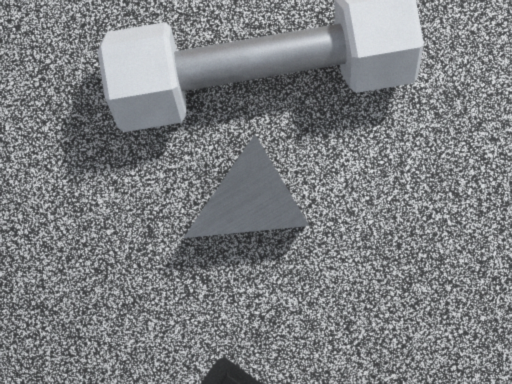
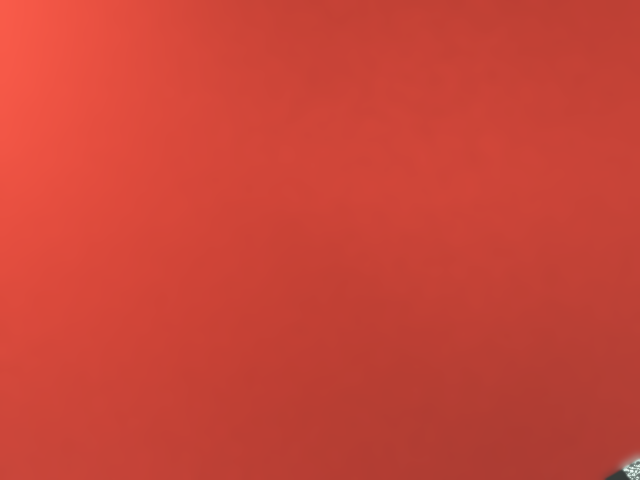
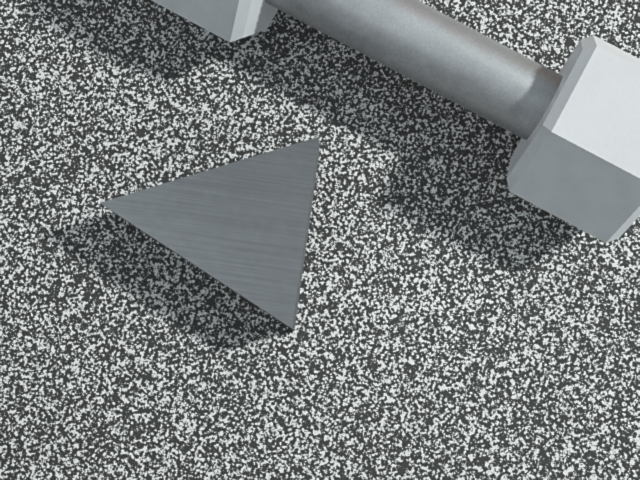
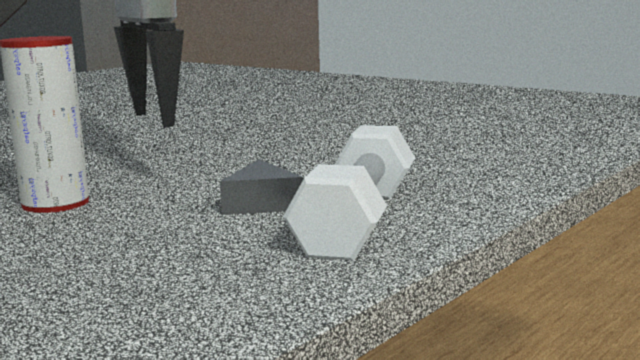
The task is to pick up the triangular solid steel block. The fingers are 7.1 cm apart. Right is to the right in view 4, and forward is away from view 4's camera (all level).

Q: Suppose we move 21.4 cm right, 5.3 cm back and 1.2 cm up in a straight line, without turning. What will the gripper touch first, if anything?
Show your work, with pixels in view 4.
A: Path of the gripper's tip: (154, 121) to (401, 111)
Height above the table: 5.6 cm to 6.8 cm
Nothing is in the way.
Answer: Nothing
